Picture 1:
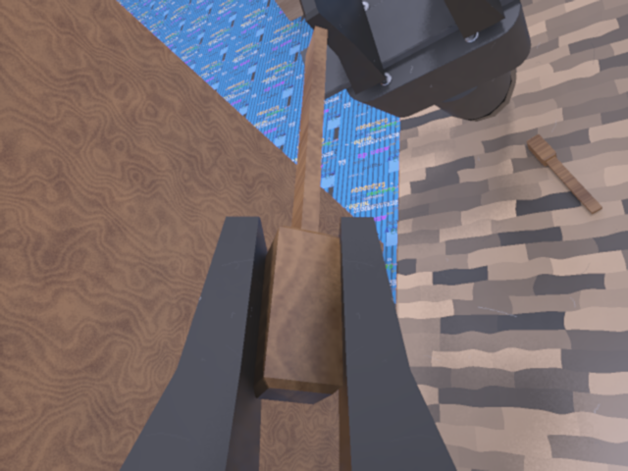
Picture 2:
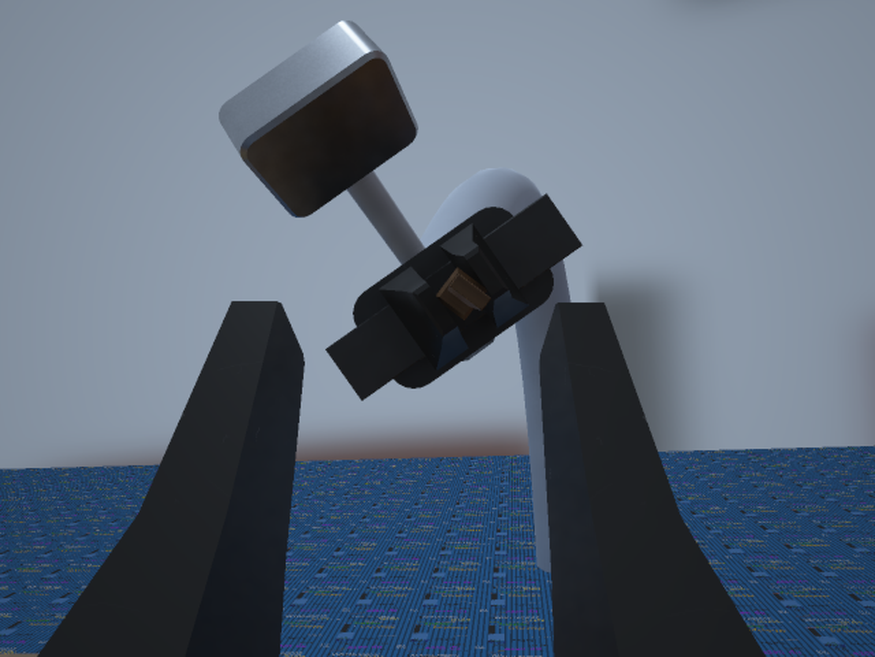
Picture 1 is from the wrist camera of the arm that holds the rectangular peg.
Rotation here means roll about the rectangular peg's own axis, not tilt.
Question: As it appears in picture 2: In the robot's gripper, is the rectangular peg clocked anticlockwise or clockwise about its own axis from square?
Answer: Anticlockwise
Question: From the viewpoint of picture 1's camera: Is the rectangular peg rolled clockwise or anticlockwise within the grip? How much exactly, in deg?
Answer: Clockwise, 18°
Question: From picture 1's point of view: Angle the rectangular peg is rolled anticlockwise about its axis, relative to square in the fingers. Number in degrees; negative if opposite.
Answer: -18
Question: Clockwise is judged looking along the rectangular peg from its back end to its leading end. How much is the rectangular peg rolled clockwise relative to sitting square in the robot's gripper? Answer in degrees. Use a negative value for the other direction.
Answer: 18
